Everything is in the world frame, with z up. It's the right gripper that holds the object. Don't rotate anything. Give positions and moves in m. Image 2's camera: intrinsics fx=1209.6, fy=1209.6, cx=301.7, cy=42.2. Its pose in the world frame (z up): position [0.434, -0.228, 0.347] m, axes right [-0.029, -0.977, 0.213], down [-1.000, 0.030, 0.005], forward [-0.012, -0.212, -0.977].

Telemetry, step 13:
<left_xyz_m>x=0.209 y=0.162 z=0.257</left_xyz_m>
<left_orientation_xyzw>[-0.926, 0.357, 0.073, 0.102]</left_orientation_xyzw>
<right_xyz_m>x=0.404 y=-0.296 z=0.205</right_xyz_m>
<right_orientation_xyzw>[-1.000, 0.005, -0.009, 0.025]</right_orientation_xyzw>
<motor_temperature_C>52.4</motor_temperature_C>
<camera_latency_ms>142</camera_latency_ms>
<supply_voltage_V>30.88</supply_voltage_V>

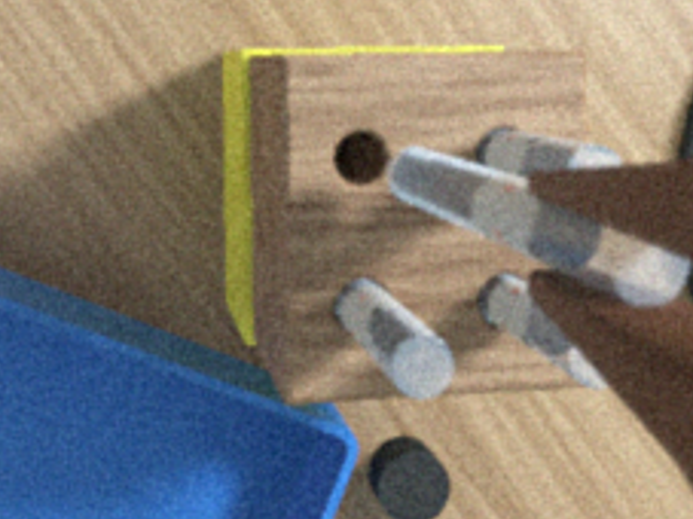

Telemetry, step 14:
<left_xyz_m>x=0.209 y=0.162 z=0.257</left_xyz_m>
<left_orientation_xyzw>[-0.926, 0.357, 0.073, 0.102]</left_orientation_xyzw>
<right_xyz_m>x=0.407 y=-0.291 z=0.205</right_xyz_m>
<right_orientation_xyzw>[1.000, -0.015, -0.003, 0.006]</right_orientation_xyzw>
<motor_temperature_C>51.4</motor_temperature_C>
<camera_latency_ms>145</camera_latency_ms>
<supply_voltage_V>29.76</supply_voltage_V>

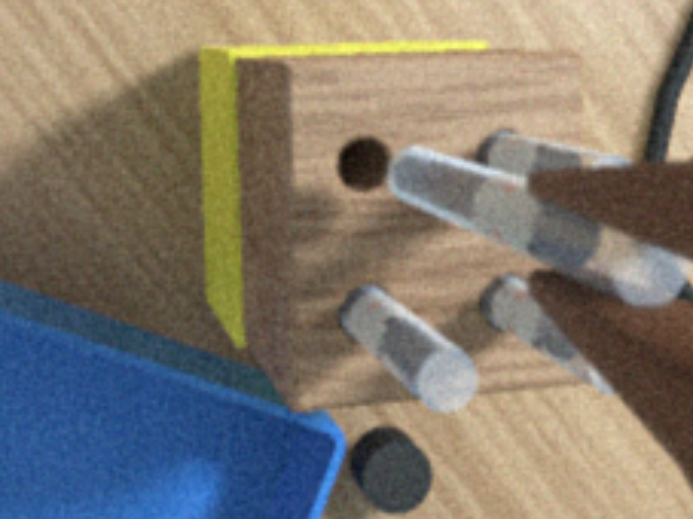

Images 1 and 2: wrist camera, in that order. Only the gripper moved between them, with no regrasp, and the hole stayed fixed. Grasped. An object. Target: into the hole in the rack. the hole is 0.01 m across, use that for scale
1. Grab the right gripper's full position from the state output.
x=0.407 y=-0.291 z=0.205
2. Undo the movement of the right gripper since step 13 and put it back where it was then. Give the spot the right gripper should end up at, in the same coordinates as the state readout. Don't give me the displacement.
x=0.404 y=-0.296 z=0.205
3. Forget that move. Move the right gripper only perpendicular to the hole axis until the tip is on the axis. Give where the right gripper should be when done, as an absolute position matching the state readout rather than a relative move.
x=0.407 y=-0.287 z=0.205
